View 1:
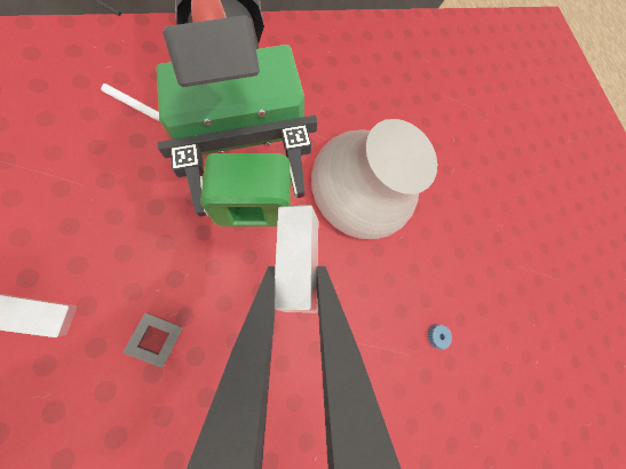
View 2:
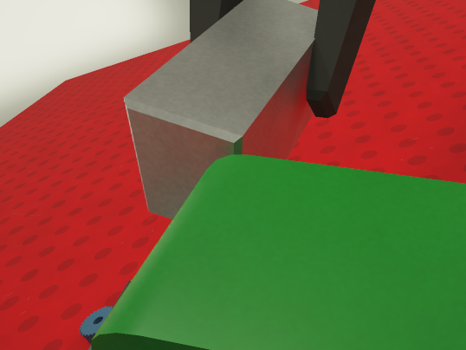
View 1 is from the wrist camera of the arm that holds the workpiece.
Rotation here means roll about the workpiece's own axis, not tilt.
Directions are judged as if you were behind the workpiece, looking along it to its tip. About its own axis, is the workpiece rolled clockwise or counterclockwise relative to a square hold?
counterclockwise
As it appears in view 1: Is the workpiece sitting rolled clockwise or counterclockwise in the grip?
counterclockwise
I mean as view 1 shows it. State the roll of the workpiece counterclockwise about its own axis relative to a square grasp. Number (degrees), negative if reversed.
11.7
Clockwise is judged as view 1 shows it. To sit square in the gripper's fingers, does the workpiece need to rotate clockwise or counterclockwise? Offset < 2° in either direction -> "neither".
clockwise
